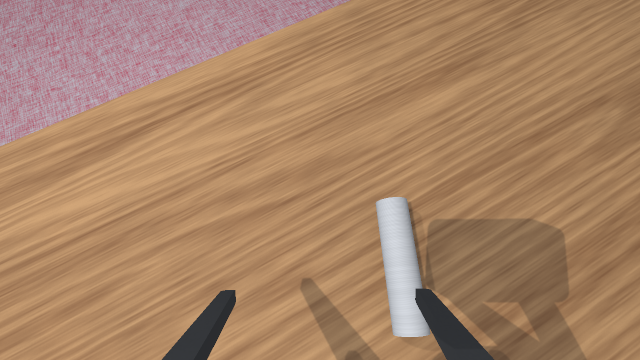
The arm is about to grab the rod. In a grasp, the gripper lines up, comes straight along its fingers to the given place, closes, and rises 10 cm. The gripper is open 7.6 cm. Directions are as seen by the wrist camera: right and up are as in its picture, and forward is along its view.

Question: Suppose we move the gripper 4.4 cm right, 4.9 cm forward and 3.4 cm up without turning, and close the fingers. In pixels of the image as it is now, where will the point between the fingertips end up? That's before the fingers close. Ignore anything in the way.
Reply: [397, 204]

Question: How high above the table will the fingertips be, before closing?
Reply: 3.2 cm

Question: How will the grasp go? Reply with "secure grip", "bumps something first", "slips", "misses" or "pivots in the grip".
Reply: misses
